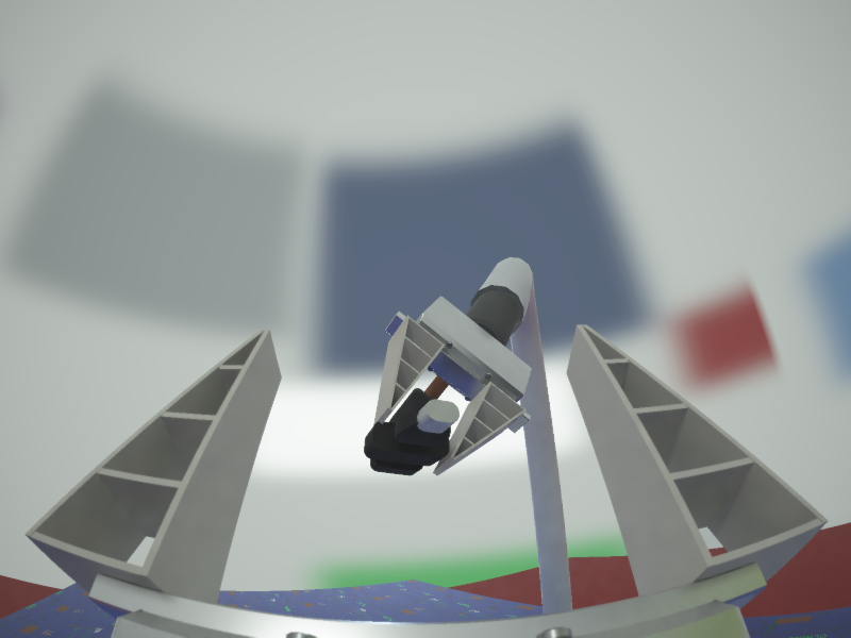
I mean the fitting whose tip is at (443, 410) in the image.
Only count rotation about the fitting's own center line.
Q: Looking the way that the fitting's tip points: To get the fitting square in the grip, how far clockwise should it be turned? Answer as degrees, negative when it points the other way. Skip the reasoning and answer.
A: -32

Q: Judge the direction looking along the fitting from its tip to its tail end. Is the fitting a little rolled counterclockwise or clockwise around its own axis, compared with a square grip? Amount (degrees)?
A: Counterclockwise, 32 degrees
